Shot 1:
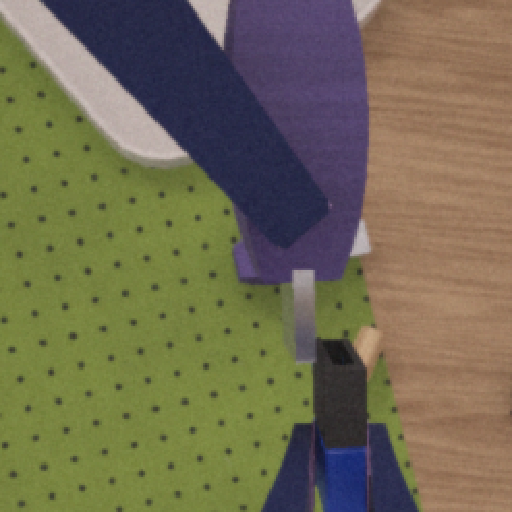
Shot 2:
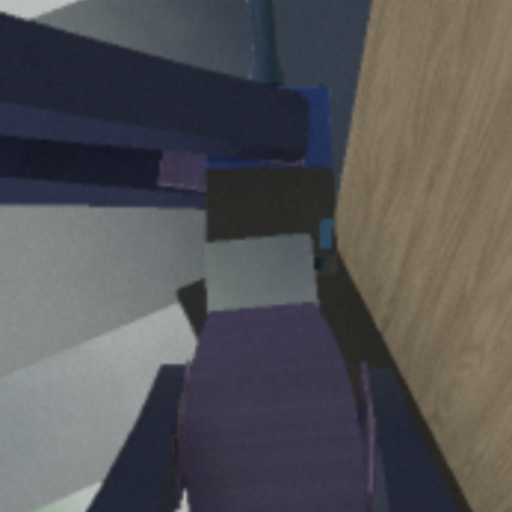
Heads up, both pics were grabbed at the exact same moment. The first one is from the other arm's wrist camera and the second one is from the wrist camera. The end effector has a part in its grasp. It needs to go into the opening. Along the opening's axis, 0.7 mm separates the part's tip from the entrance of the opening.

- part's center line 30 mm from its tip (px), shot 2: (274, 444)
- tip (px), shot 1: (299, 353)
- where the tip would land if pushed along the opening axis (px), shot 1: (299, 357)
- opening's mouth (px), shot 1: (337, 352)
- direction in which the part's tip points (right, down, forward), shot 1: [0.02, 0.93, 0.36]
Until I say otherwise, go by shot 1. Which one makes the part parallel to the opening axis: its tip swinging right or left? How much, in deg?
0°
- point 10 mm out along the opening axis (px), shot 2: (273, 326)
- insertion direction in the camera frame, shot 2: [-0.03, -0.92, 0.38]
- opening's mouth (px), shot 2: (271, 264)
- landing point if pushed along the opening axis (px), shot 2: (257, 239)
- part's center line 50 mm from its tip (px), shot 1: (286, 25)
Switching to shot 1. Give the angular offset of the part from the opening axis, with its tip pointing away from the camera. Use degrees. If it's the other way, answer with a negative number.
-3
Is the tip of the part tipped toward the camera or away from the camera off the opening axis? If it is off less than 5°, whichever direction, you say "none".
none
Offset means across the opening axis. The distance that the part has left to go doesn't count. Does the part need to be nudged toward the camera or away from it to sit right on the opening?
Away from it
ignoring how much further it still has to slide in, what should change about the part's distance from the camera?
make it farther
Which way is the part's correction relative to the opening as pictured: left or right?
Right
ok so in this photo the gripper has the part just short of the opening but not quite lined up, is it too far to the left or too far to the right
too far to the left
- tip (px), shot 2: (257, 243)
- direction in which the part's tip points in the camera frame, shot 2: [-0.08, -0.92, 0.38]
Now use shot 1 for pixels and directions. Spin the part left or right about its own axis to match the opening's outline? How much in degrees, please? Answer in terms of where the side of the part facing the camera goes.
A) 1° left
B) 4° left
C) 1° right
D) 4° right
B
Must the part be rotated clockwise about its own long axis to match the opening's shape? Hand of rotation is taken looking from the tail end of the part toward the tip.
yes
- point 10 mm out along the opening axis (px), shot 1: (336, 295)
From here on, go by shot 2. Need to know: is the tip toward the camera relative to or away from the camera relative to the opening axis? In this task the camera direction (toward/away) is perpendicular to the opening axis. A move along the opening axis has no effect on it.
toward
